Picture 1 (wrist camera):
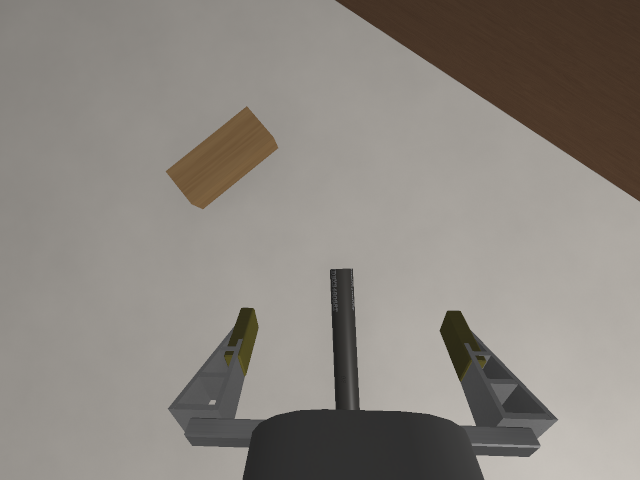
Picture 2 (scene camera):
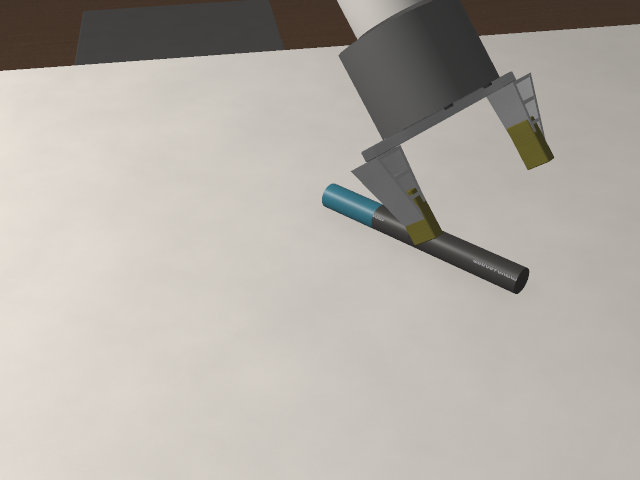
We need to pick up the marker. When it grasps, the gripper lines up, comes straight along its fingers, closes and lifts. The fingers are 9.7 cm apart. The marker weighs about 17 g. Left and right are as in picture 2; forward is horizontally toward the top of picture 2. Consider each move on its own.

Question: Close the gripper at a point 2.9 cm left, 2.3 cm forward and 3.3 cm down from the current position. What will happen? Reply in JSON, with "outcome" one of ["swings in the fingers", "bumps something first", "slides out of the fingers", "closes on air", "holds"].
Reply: {"outcome": "slides out of the fingers"}

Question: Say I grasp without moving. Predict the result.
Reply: The fingers miss it, and close on air.

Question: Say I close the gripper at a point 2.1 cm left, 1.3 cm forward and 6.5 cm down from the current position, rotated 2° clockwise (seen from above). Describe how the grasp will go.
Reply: A finger hits the table on the way in.

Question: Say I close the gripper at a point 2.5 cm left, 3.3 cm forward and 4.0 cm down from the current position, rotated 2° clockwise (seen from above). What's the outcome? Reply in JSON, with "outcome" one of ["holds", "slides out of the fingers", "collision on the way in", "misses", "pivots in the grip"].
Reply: {"outcome": "holds"}

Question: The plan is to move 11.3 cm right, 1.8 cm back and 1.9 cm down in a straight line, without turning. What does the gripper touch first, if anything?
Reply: Nothing

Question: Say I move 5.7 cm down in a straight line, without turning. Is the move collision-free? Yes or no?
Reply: No

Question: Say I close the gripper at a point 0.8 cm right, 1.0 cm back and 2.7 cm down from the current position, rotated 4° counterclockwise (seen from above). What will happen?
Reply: The fingers miss it, and close on air.

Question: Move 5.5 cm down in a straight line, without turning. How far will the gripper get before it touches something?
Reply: About 4.7 cm
